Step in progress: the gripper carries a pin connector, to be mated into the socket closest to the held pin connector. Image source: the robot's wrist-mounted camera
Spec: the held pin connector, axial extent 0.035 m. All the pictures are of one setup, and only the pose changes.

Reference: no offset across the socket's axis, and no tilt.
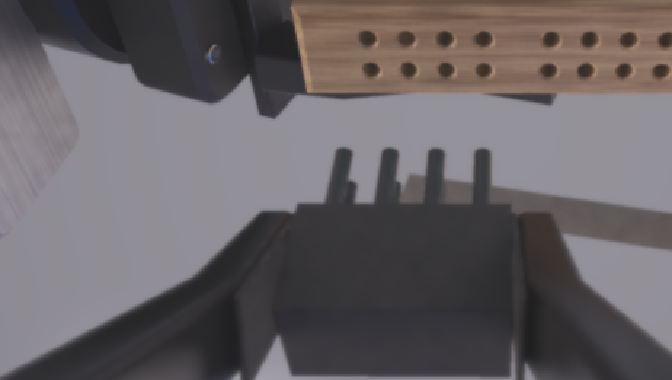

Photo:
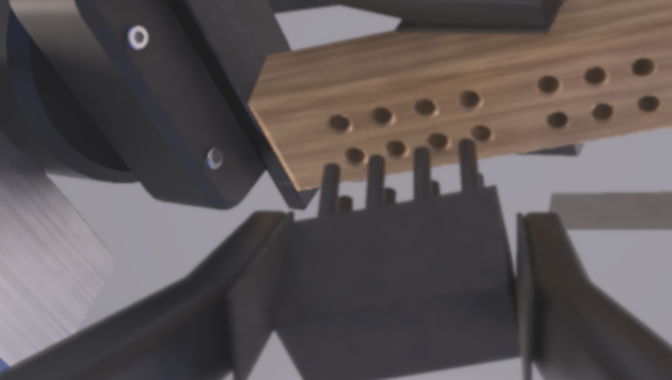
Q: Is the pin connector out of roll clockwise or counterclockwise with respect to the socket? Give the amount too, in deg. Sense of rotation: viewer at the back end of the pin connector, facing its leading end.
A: clockwise, 4°
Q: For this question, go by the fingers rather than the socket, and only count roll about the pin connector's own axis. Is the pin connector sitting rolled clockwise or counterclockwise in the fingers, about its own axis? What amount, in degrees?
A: counterclockwise, 10°
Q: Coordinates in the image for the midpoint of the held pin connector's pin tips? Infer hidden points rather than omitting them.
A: (404, 173)
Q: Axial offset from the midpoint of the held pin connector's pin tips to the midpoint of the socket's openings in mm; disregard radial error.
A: 6 mm

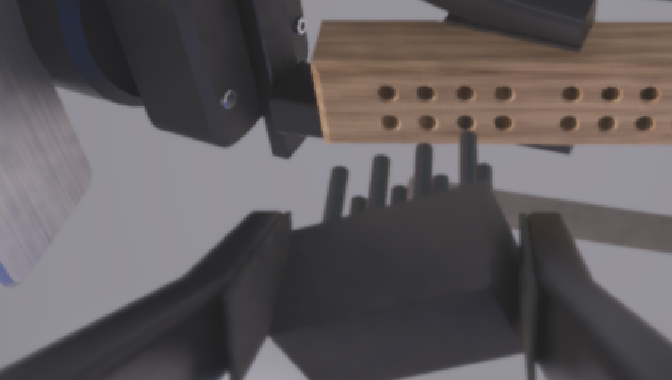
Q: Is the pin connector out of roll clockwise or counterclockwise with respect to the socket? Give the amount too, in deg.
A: counterclockwise, 19°
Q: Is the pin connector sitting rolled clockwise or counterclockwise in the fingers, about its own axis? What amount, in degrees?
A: counterclockwise, 19°
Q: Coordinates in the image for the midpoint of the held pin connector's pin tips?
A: (411, 170)
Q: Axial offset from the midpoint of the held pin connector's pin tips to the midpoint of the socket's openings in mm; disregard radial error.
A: 26 mm

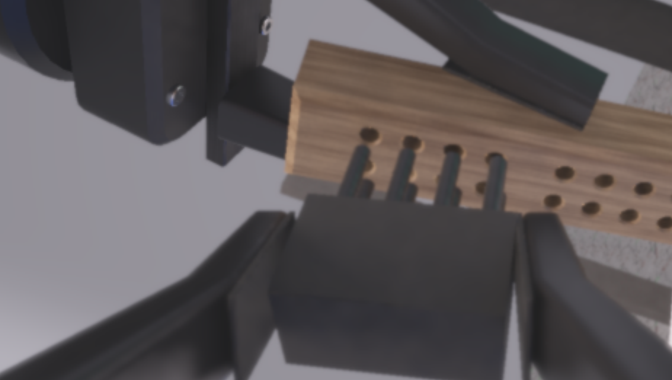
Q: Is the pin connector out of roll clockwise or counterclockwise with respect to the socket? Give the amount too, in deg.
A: counterclockwise, 13°
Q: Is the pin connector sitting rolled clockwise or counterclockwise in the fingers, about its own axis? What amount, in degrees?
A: 0°
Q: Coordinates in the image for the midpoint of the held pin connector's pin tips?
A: (431, 173)
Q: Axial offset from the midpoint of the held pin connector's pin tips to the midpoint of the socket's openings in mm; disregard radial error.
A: 9 mm

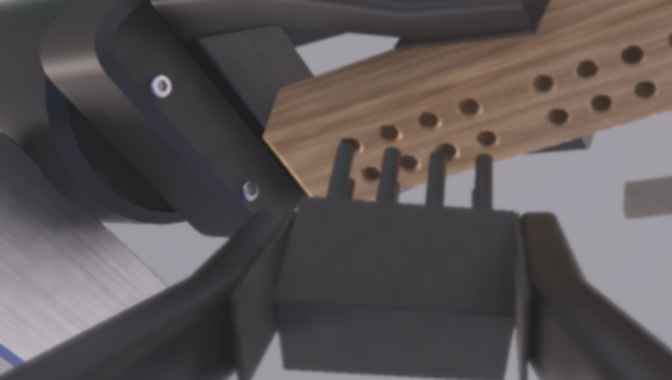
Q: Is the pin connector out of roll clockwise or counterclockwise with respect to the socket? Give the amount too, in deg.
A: clockwise, 28°
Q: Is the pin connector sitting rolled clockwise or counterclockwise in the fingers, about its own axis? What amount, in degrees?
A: clockwise, 5°
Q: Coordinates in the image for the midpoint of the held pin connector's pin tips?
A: (414, 171)
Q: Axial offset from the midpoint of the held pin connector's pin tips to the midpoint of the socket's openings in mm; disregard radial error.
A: 7 mm

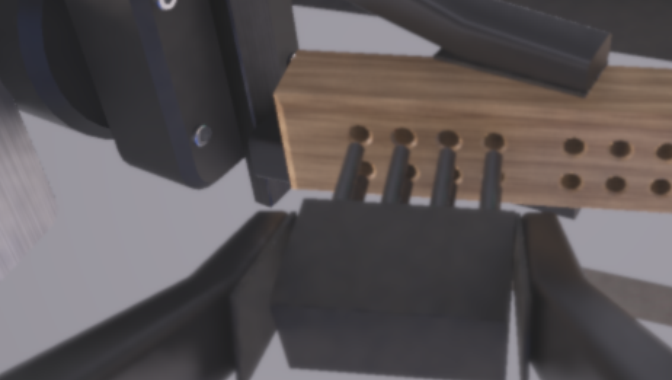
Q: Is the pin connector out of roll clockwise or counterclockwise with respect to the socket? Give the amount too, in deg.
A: 0°
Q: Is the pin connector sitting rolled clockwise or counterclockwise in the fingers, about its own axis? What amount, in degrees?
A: 0°
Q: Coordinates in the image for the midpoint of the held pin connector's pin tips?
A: (425, 168)
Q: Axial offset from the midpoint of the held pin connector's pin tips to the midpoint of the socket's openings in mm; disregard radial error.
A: 3 mm

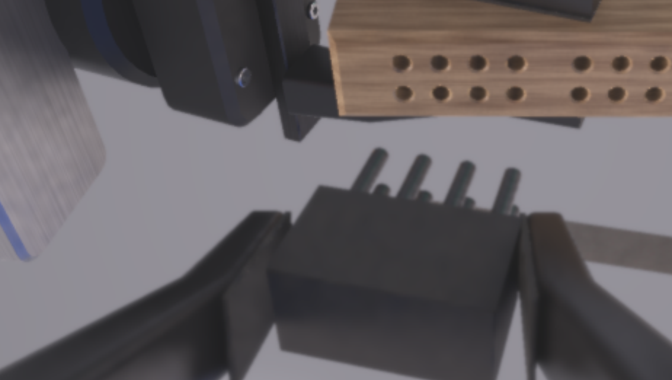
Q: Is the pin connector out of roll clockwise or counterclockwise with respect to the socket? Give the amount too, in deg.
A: 0°
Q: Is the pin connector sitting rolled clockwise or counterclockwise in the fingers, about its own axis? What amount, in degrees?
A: clockwise, 1°
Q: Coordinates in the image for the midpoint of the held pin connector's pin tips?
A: (445, 182)
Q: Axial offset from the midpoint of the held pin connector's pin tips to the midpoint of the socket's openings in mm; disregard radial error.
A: 33 mm

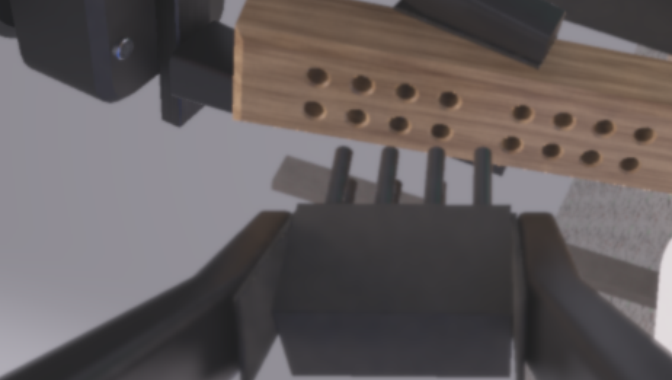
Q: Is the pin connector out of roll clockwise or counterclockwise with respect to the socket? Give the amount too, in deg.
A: counterclockwise, 13°
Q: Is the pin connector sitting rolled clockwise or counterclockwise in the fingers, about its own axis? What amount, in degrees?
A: 0°
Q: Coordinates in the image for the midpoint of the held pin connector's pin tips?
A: (414, 168)
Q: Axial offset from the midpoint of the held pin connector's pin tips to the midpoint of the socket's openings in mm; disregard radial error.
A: 12 mm
